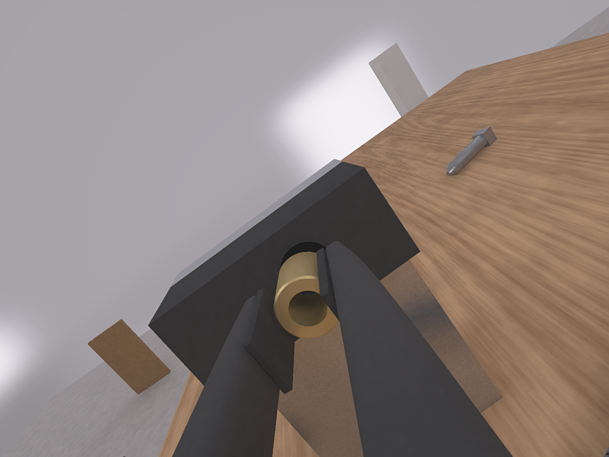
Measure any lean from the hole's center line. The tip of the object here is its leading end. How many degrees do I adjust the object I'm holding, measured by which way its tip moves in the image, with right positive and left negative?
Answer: -7°
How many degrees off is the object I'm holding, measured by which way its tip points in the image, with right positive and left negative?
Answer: 7°
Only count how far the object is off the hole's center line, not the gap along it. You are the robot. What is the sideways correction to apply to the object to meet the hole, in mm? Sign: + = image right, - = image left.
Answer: +1.4 mm
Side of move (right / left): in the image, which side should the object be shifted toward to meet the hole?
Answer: Right
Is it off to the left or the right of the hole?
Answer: left
